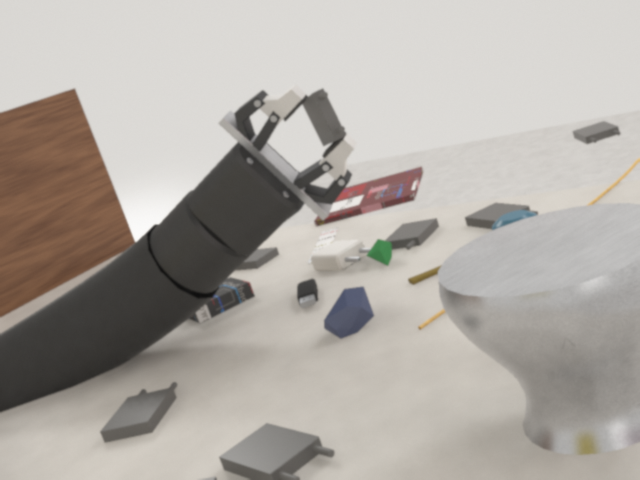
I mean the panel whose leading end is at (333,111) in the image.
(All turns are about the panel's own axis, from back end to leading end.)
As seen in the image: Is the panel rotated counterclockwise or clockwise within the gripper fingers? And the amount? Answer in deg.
clockwise, 21°

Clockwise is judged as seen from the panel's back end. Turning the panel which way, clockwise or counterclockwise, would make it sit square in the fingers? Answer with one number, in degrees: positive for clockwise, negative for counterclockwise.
21

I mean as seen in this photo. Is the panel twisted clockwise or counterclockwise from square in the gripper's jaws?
clockwise
